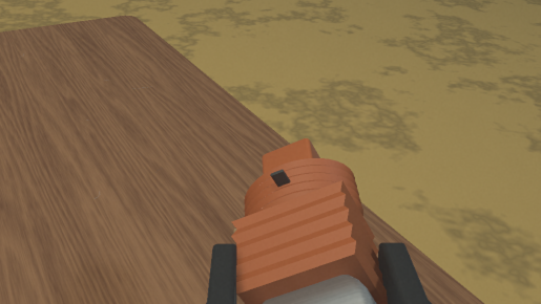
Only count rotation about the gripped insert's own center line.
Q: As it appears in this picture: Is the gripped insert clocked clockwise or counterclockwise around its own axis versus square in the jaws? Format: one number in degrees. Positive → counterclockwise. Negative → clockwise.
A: 26
